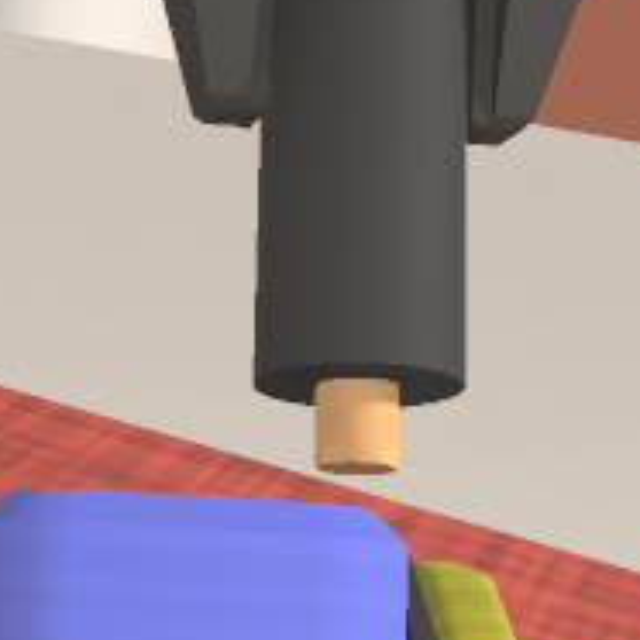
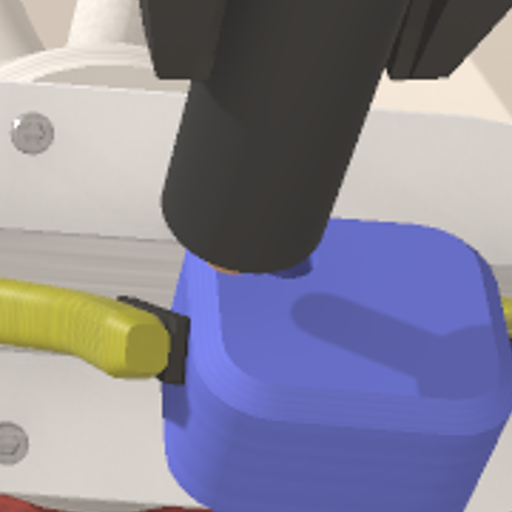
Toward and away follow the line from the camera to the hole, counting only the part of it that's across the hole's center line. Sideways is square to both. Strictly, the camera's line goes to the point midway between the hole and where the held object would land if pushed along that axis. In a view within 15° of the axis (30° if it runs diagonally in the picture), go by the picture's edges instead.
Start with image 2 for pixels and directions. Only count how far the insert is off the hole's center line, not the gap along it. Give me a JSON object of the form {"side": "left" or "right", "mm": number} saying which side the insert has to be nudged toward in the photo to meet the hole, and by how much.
{"side": "right", "mm": 4.1}
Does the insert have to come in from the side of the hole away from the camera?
No
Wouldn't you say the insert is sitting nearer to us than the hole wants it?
Yes
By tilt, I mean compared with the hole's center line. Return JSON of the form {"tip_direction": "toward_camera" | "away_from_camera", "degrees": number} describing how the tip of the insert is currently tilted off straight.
{"tip_direction": "away_from_camera", "degrees": 2}
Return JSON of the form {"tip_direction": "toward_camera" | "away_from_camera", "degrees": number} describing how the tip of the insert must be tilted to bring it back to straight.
{"tip_direction": "toward_camera", "degrees": 2}
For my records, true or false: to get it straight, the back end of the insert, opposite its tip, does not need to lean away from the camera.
False
